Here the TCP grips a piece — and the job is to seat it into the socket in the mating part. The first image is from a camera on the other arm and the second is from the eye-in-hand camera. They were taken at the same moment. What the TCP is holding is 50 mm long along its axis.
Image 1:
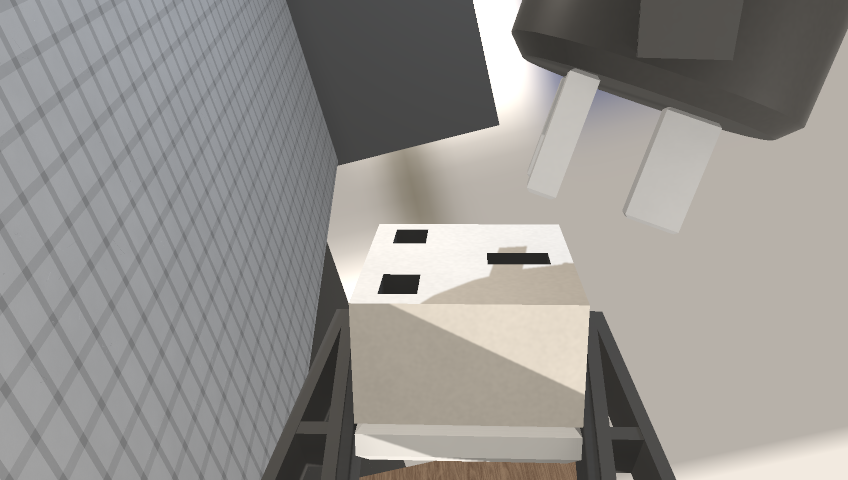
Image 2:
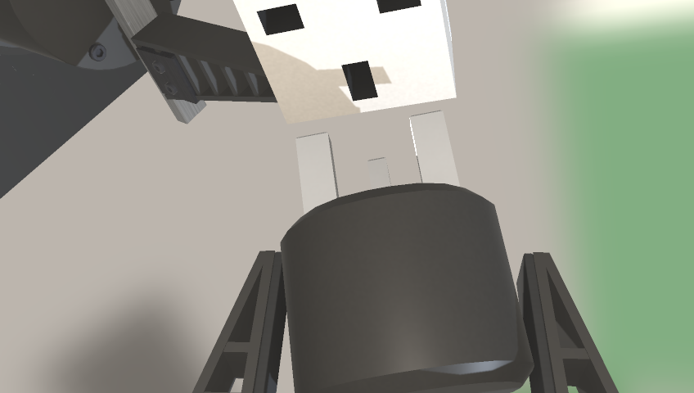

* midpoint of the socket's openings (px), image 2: [350, 51]
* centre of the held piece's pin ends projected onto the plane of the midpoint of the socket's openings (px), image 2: [375, 124]
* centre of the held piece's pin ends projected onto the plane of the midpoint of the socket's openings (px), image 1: [596, 257]
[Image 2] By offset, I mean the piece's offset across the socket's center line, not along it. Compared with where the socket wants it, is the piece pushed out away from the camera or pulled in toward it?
Pushed out
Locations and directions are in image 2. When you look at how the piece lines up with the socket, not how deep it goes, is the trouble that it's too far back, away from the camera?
Yes
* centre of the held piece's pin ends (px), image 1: [599, 207]
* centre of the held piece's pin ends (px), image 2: [374, 150]
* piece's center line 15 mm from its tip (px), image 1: [638, 109]
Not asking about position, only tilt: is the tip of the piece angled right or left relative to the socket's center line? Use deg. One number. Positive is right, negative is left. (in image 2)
-11.4
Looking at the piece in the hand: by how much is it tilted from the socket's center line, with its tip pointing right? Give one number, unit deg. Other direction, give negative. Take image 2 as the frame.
-11.4
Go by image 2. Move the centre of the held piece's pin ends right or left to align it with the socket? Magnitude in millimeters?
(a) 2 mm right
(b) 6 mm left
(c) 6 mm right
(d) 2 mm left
b
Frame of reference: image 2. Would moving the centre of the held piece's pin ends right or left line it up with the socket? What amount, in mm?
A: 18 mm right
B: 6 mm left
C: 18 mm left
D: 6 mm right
B
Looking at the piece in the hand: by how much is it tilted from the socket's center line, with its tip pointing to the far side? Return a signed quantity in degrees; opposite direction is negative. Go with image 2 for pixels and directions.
-16.9
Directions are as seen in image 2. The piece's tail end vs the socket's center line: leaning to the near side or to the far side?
far side
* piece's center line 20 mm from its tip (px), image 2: [389, 240]
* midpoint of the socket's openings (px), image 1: [468, 258]
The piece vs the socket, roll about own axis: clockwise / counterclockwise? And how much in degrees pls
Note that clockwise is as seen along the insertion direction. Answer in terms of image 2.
5.7° clockwise
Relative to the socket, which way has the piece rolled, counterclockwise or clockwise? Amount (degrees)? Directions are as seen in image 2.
5.7° clockwise
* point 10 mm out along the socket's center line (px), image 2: [347, 84]
